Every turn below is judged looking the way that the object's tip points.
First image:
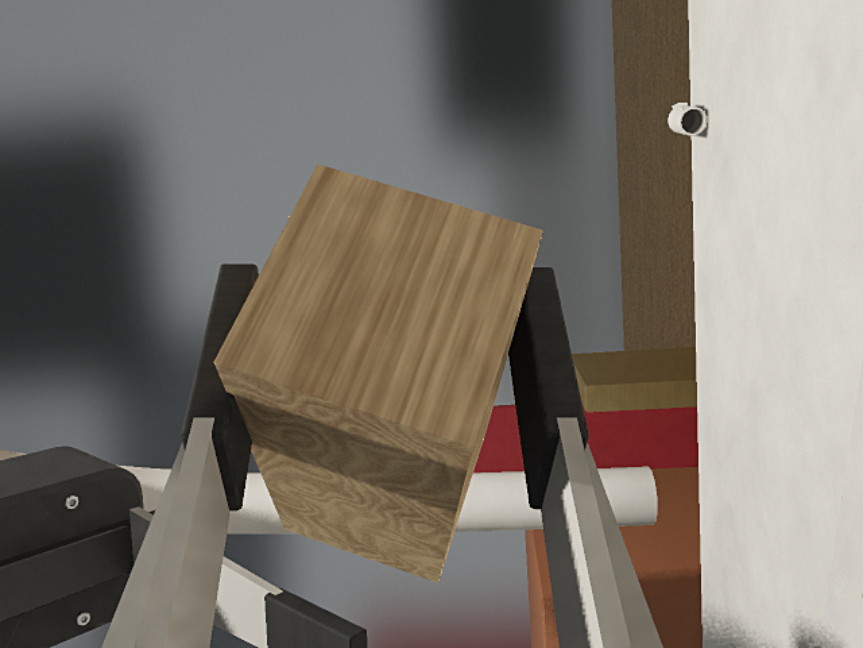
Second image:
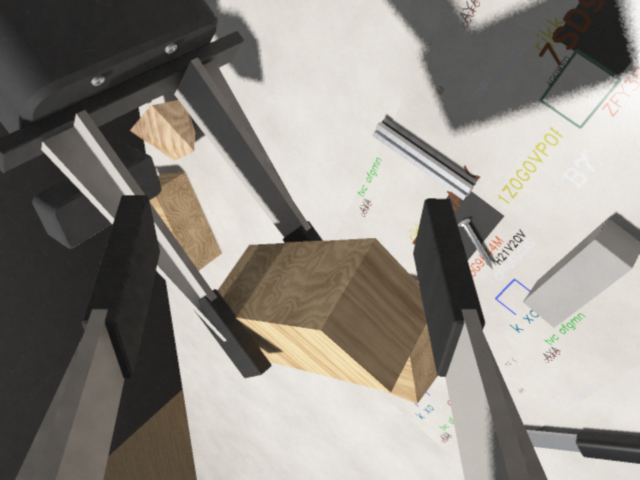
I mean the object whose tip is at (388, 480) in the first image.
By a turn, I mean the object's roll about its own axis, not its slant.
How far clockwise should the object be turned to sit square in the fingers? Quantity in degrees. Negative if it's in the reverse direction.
-19
